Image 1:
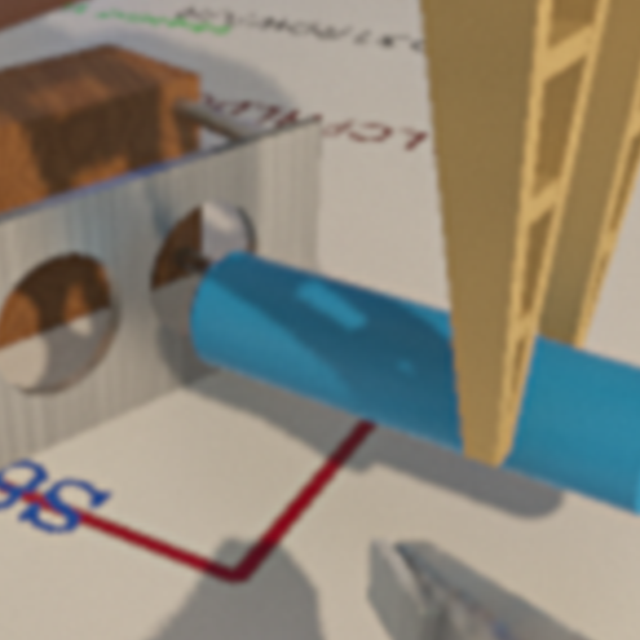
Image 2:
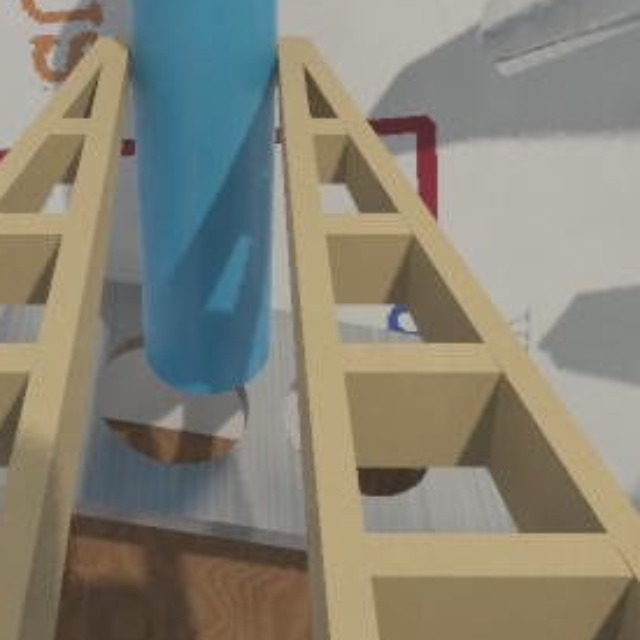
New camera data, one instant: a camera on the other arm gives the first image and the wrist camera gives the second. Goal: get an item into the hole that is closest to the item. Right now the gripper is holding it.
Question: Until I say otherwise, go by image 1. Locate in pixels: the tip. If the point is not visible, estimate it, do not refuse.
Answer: (218, 304)
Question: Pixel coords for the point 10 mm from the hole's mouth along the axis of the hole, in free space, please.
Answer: (240, 287)
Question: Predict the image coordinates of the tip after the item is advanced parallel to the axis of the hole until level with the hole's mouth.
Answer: (189, 288)
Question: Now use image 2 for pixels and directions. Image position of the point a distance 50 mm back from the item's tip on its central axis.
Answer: (204, 110)
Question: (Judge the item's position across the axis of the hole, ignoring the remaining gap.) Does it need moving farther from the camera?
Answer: No.
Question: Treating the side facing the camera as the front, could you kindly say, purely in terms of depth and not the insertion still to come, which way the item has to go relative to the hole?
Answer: Toward the front
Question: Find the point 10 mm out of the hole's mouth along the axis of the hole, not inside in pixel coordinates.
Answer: (185, 352)
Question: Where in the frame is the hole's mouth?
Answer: (173, 394)
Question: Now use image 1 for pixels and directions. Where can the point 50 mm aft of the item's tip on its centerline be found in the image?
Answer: (469, 385)
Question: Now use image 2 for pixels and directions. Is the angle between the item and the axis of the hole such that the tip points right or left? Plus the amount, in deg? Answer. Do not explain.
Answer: Right, 13°
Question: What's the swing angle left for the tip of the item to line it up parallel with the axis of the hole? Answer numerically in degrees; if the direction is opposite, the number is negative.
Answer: +13
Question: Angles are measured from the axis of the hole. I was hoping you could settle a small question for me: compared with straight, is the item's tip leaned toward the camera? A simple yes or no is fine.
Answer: No
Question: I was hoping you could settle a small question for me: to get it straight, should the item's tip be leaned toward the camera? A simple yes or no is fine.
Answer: Yes
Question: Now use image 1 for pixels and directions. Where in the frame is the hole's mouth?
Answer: (205, 269)
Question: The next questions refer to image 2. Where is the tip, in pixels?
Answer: (207, 350)
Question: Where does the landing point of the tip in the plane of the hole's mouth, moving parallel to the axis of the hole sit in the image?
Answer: (196, 385)
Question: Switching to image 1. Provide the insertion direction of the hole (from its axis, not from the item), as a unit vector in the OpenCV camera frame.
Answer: [-0.63, -0.39, 0.67]
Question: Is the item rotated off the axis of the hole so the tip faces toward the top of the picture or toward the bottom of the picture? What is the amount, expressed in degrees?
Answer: Down, 9°
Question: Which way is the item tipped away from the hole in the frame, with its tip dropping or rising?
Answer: dropping
